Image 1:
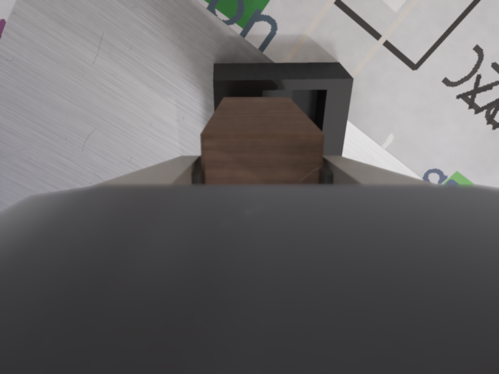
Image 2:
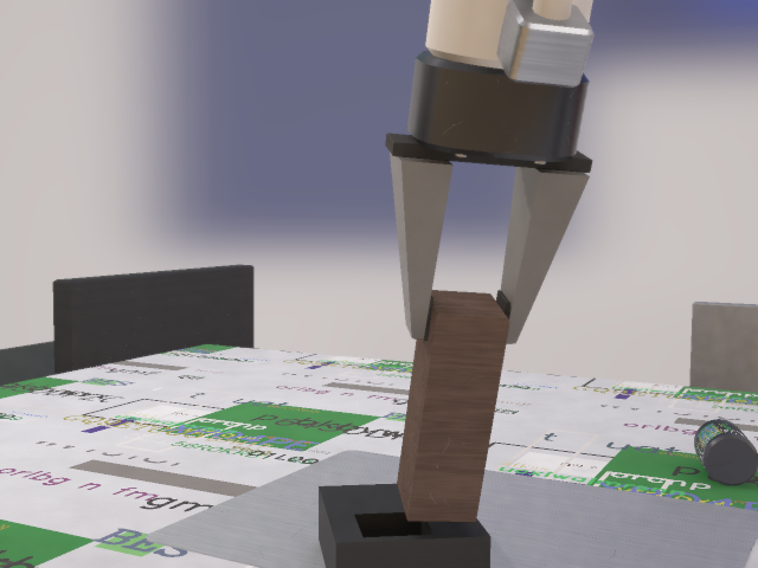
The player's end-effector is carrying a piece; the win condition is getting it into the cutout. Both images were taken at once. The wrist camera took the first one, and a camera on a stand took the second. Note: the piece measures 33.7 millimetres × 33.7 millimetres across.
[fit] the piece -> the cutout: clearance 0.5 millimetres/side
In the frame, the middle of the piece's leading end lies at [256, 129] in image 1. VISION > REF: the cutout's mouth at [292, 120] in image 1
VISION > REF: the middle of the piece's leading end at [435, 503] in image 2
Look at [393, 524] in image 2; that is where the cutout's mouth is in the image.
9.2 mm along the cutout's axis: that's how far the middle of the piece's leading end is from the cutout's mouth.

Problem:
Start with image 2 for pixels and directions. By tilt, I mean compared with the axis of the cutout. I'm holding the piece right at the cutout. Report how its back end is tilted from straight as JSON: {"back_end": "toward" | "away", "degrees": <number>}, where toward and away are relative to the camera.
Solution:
{"back_end": "toward", "degrees": 14}
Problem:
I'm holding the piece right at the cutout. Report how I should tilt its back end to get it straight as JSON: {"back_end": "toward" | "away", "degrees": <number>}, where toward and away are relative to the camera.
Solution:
{"back_end": "away", "degrees": 14}
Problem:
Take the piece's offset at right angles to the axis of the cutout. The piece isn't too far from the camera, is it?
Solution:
Yes, it is.
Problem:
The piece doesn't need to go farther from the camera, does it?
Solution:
No, it doesn't.
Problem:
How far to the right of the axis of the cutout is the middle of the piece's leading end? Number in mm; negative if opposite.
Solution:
20.5
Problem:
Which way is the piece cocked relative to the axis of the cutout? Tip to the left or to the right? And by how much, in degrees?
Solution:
Left, 7°
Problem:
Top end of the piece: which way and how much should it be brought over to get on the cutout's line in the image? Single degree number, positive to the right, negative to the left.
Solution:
-7°
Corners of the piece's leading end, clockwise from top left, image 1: [226, 99], [286, 99], [285, 157], [227, 157]
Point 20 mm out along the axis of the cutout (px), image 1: [298, 136]
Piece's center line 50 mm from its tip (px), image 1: [258, 149]
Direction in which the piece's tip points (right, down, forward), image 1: [0.00, -0.31, 0.95]
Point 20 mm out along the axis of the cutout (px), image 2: [393, 484]
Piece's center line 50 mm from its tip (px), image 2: [448, 413]
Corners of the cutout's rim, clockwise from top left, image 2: [354, 514], [421, 511], [435, 534], [363, 537]
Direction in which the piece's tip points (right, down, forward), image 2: [-0.11, 0.94, 0.32]
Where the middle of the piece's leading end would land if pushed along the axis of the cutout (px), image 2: [434, 521]
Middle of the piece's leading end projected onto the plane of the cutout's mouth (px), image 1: [255, 122]
